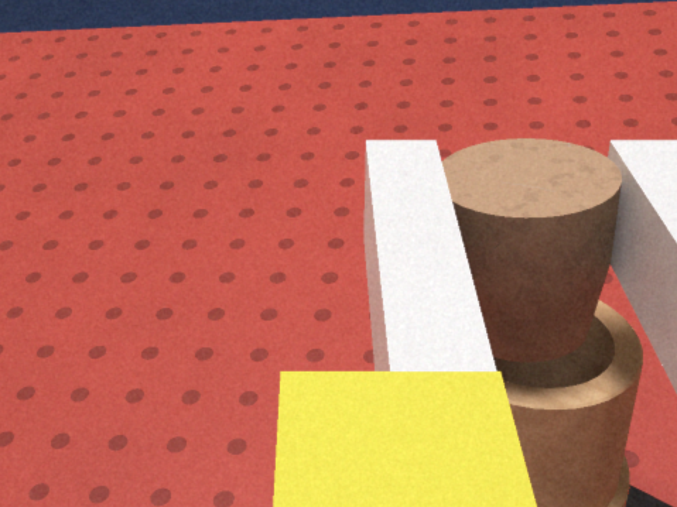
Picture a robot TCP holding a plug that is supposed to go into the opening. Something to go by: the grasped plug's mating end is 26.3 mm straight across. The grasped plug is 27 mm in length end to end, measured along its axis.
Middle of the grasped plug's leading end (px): [523, 325]
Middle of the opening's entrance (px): [534, 337]
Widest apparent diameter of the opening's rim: 161 px
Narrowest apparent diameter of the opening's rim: 93 px
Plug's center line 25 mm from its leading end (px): [525, 188]
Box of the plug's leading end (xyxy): [460, 291, 588, 362]
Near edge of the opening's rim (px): [528, 386]
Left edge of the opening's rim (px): [455, 325]
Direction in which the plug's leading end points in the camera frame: [0.08, 0.89, 0.46]
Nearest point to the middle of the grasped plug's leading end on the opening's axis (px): [538, 302]
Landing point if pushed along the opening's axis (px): [519, 359]
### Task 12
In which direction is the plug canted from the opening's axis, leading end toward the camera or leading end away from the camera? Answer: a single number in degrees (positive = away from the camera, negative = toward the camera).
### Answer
-1
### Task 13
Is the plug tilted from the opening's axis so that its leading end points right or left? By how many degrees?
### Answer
Right, 5°
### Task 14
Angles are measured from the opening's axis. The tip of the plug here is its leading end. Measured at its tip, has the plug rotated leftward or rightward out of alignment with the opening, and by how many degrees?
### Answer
Rightward, 5°
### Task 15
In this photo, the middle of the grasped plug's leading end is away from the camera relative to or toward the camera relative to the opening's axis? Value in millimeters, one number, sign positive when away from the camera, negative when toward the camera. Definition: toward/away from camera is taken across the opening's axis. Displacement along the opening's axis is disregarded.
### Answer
-7.1
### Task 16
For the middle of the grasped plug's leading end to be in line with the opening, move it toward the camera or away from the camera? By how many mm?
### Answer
Away, 7.1 mm
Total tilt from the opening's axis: 5°
